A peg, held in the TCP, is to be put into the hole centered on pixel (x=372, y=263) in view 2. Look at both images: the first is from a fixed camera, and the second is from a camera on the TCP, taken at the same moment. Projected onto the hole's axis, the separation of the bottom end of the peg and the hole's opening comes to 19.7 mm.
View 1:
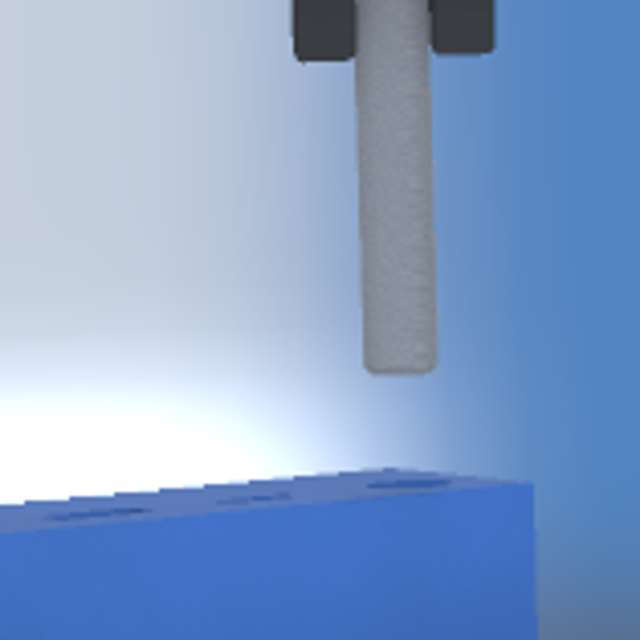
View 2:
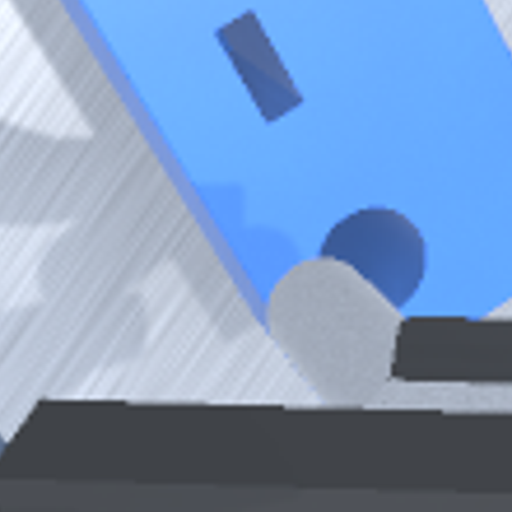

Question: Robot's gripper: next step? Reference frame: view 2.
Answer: Shift the peg 13 mm to the right and 2 mm toward the bottom of the picture. Then push it straight in.
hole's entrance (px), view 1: x=409, y=484
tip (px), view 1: x=401, y=374
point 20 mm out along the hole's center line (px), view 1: x=406, y=367
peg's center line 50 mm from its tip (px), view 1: x=392, y=69
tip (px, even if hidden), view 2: x=315, y=305
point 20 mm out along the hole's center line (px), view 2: x=423, y=310
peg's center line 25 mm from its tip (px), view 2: x=381, y=378
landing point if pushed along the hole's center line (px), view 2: x=273, y=259
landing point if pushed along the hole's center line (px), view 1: x=404, y=492
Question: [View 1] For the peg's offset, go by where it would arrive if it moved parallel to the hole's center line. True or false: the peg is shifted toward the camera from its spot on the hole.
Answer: True
